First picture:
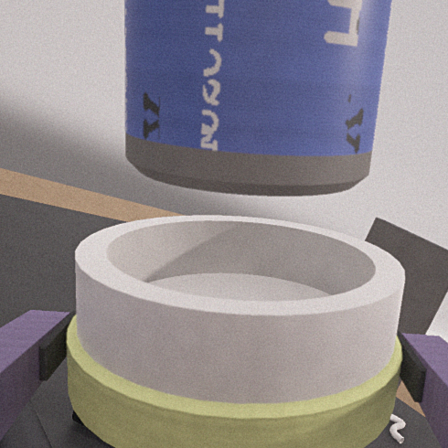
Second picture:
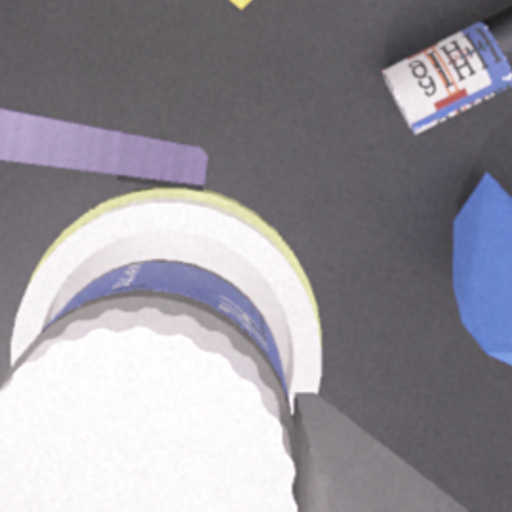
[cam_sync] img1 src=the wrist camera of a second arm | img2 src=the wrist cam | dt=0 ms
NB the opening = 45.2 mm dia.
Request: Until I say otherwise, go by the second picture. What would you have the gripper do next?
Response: It's lined up and straight, so push it straight in.
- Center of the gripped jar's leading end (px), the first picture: (248, 173)
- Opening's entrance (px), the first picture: (243, 252)
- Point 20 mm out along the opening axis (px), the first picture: (251, 133)
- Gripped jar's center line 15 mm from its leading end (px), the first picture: (254, 78)
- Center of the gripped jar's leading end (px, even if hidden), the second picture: (161, 379)
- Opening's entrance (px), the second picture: (165, 359)
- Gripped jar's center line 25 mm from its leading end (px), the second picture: (148, 426)
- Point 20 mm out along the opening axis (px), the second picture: (159, 390)
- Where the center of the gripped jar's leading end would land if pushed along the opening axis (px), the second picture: (165, 358)
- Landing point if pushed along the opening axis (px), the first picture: (242, 252)
